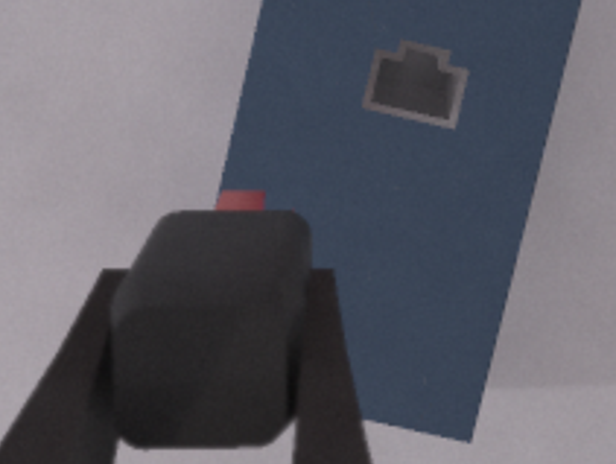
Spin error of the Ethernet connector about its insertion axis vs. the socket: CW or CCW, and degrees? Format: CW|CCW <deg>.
CCW 13
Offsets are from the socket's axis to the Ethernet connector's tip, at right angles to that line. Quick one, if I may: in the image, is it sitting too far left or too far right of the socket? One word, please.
left
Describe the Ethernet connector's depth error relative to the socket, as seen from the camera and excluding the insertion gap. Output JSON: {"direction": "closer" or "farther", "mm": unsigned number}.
{"direction": "farther", "mm": 8.1}
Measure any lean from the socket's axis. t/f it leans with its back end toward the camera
true
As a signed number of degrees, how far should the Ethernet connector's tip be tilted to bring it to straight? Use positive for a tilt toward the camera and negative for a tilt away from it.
+8°
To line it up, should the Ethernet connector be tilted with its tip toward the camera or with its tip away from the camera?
Tilt it 8° with its tip toward the camera.
